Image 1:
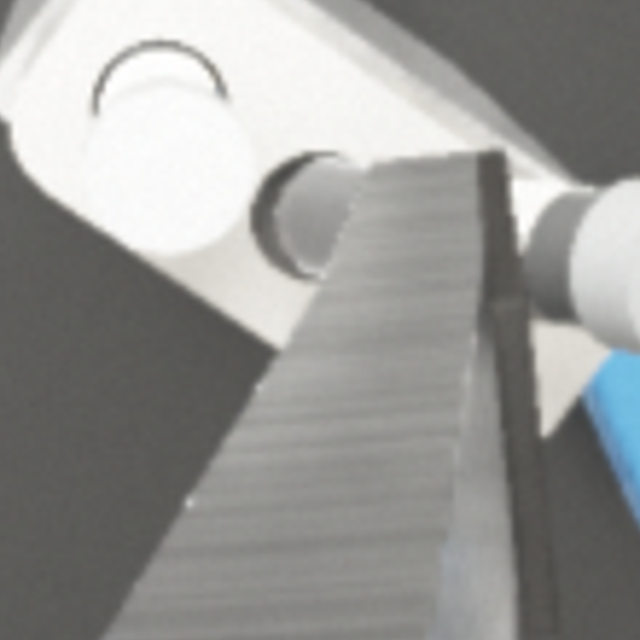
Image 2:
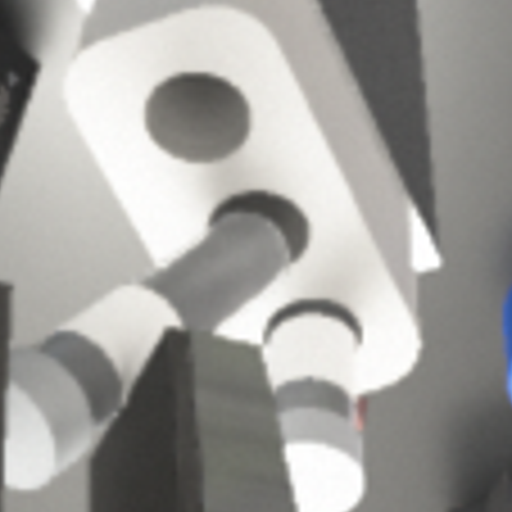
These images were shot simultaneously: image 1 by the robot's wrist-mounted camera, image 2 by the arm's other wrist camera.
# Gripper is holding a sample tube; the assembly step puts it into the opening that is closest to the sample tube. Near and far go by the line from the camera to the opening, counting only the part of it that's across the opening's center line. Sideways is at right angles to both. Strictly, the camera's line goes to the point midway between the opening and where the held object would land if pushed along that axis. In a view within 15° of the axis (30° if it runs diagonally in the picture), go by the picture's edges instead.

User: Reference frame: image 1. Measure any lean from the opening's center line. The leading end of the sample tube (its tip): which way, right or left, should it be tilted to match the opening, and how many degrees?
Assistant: Right, 29°
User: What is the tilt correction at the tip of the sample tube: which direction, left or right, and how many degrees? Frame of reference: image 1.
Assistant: Right, 29°
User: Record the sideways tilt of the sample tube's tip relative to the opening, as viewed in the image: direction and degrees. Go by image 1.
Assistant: Left, 29°
